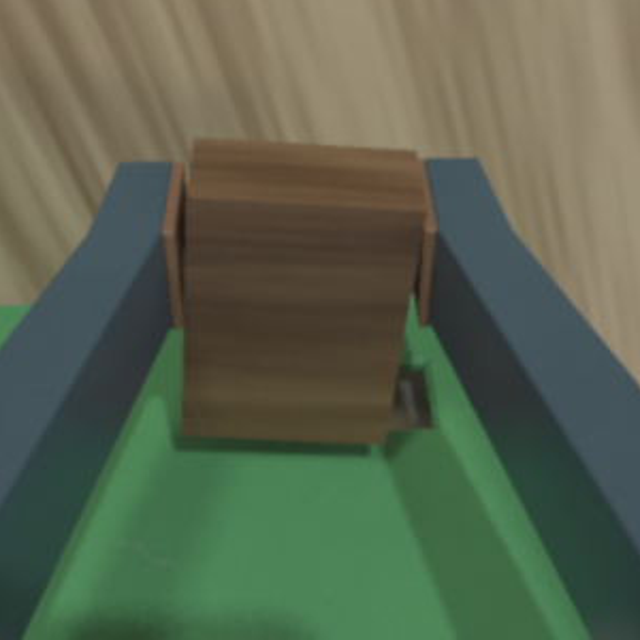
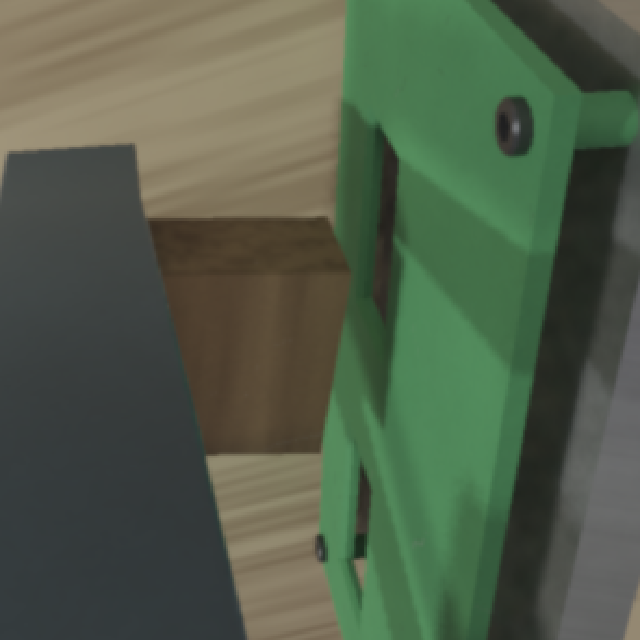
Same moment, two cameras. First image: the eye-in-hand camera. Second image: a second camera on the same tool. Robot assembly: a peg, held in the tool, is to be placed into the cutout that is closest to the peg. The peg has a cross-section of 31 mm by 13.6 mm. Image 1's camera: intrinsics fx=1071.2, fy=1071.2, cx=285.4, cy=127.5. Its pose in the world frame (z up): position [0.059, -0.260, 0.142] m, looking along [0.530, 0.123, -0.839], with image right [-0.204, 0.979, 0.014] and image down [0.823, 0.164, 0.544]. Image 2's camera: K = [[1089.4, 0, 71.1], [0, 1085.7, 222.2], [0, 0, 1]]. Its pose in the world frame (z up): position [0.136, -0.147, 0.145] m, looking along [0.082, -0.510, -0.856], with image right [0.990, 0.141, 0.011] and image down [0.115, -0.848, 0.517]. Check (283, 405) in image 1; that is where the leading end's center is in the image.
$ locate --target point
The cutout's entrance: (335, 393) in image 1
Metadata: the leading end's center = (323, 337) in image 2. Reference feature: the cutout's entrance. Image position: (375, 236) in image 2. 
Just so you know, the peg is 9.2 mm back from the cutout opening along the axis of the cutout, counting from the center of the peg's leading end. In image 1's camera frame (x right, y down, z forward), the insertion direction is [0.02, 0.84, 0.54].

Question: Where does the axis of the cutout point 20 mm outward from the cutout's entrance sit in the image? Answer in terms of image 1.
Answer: (336, 305)

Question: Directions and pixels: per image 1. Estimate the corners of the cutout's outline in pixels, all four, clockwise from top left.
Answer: (242, 364), (423, 360), (434, 424), (240, 429)

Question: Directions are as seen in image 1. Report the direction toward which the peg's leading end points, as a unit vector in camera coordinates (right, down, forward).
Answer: [-0.07, 0.83, 0.56]

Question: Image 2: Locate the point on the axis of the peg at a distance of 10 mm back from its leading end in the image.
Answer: (252, 338)

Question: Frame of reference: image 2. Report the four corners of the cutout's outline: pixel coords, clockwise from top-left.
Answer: (369, 113), (397, 162), (381, 356), (357, 298)

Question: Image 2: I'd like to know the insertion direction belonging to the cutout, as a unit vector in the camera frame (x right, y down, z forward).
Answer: [1.00, -0.07, -0.03]

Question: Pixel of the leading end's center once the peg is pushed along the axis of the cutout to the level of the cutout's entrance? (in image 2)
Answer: (391, 332)

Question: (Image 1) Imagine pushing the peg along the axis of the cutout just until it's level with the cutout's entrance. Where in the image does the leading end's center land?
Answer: (284, 445)

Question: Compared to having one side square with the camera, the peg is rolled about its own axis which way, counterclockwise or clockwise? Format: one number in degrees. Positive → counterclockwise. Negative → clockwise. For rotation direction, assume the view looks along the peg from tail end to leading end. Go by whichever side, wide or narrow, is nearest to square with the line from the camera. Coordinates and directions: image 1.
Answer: 4

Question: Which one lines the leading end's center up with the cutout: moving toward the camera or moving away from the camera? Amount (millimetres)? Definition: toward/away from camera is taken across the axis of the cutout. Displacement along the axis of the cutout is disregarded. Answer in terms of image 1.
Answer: away, 11.2 mm

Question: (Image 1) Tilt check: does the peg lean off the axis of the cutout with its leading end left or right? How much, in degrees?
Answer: left, 5°

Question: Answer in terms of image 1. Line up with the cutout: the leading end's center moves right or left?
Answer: right

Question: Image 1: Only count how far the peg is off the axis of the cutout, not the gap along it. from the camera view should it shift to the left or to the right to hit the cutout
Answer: to the right

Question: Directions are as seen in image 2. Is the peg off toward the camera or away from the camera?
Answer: toward the camera
